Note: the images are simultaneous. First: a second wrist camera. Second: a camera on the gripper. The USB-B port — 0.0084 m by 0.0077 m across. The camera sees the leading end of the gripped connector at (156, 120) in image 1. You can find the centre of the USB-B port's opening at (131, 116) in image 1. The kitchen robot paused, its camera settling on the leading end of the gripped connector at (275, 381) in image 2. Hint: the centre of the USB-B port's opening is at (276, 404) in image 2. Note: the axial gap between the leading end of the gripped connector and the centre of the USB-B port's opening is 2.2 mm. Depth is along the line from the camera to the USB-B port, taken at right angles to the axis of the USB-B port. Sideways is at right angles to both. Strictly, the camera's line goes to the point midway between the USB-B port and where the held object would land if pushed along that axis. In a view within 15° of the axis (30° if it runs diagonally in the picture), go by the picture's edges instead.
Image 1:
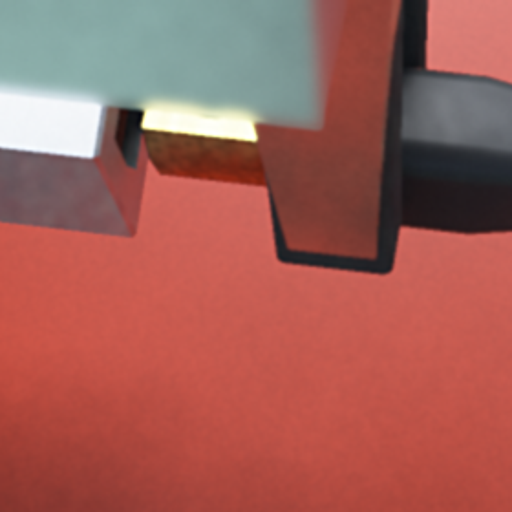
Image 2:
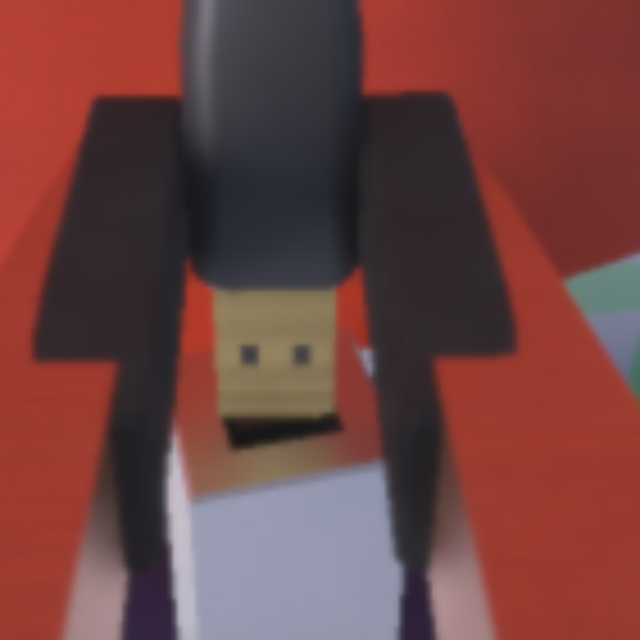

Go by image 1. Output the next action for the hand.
Roll the gripped connector 13 degrees counterclockwise, as seen from its back end. Then slide it straight in.
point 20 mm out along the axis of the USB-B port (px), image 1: (355, 142)
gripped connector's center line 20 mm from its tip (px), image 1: (380, 145)
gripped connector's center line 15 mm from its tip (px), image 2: (273, 210)
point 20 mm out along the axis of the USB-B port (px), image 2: (273, 175)
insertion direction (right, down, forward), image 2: [0.01, 0.86, 0.50]
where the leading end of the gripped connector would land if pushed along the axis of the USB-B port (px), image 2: (275, 403)
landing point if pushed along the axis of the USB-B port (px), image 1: (132, 117)
